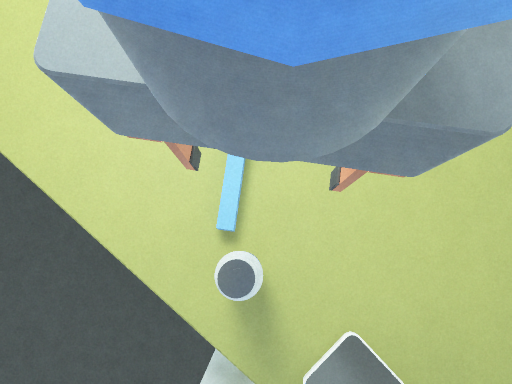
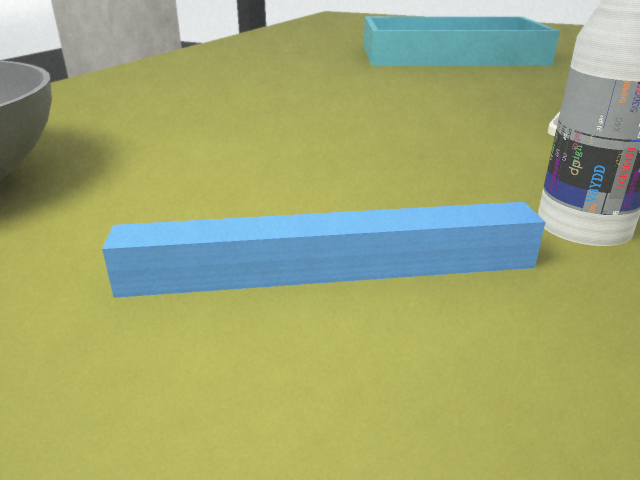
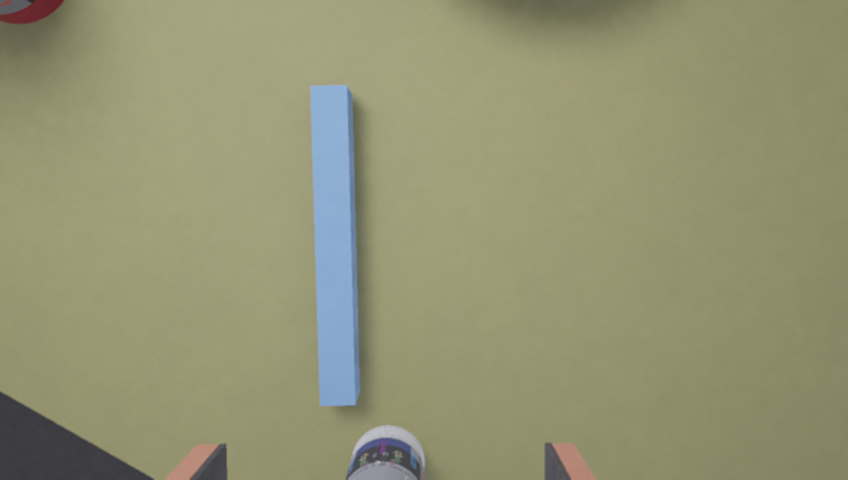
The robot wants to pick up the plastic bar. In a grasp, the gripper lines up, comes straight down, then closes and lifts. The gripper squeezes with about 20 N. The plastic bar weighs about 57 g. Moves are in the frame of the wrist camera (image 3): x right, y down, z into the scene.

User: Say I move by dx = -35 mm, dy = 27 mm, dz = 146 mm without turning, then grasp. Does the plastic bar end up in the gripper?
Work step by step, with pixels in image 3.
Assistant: Open fingertips: (259, 402) and (420, 402)
Their height above the table: 10 mm
Way in: clear.
The fingers overlap it by 11 mm from their tips.
Width at the pads: 17 mm
Once gripped, the pads press on it head-on.
Weight: about 57 g
Center of mass: (336, 247), 82 mm horizontally from the middle of where it's gripped
The pads can hold that.
Answer: Yes.
